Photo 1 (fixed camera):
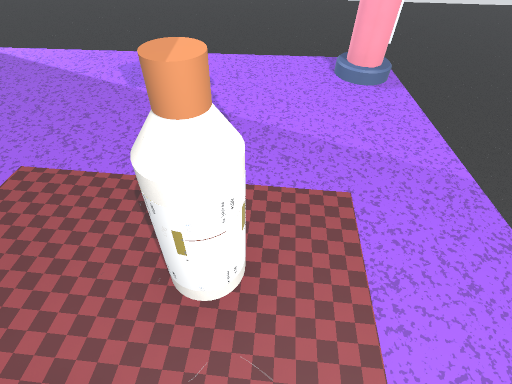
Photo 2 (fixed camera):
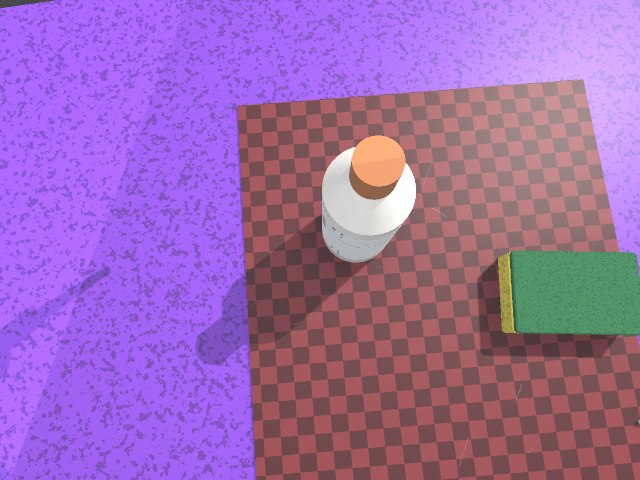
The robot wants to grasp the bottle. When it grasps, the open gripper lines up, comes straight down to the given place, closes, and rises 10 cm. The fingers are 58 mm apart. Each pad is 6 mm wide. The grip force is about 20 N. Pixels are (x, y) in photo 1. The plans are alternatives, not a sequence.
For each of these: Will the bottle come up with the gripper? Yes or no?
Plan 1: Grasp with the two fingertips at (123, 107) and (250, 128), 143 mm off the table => No
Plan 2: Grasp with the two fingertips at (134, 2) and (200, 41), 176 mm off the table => No
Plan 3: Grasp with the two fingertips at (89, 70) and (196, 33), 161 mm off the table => No
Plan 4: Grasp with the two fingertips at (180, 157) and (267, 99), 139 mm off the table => No
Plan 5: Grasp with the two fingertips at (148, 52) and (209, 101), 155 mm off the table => Yes
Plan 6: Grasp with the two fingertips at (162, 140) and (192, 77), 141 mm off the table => Yes
